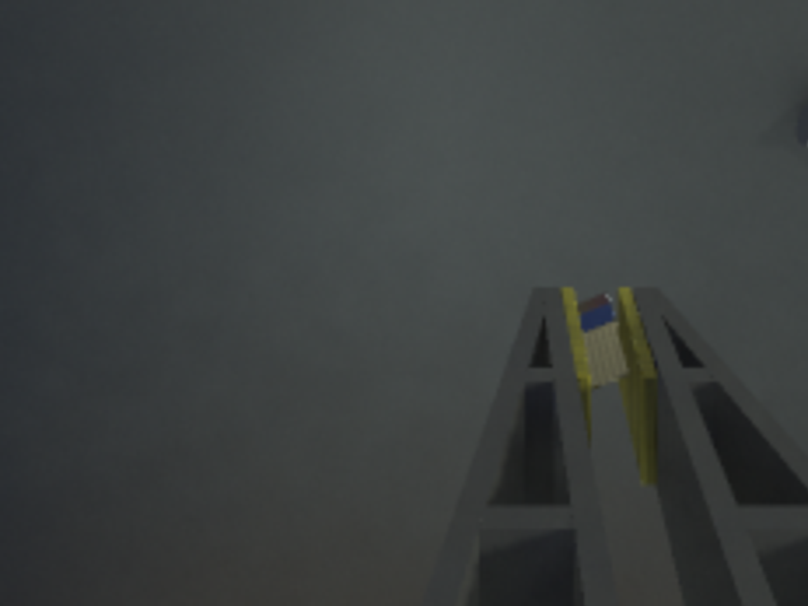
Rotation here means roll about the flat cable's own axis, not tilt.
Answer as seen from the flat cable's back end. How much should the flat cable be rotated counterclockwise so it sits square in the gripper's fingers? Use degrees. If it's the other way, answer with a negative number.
-21

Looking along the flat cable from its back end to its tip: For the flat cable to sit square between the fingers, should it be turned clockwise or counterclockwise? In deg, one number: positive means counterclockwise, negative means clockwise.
-21

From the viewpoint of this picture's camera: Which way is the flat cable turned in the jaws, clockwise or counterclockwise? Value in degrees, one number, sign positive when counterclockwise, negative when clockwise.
+21

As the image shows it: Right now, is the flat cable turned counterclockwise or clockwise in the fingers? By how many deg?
21° counterclockwise
